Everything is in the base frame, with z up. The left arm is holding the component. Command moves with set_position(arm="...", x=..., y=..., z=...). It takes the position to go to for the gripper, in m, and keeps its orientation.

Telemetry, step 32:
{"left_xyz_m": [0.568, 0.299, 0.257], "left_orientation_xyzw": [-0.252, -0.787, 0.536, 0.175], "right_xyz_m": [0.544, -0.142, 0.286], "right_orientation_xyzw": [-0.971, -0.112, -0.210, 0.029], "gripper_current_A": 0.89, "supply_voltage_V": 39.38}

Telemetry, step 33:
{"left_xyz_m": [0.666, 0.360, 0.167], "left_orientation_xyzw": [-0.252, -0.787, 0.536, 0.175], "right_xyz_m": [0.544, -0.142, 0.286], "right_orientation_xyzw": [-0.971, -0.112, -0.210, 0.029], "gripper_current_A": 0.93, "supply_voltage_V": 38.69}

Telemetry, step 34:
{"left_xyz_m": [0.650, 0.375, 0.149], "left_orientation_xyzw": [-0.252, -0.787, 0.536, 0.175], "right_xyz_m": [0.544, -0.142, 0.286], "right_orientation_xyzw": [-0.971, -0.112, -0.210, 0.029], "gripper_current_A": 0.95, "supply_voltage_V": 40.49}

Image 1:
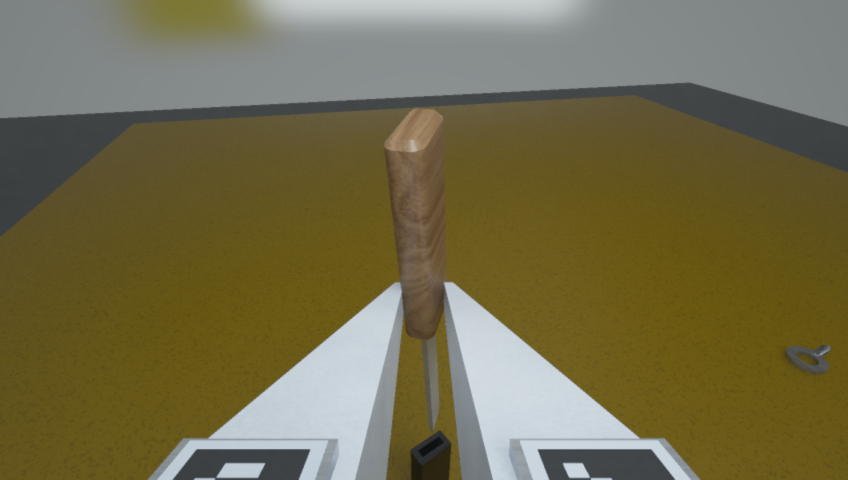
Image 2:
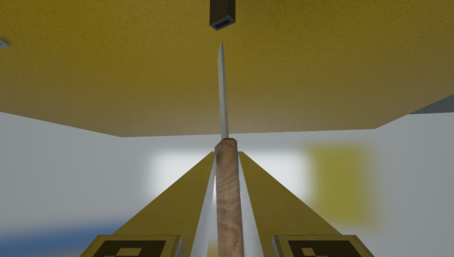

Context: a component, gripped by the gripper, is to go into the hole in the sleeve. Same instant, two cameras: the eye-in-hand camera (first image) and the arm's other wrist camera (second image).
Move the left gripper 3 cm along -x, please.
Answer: set_position(arm="left", x=0.620, y=0.375, z=0.149)

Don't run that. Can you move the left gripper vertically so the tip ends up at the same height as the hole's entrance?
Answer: set_position(arm="left", x=0.650, y=0.375, z=0.131)
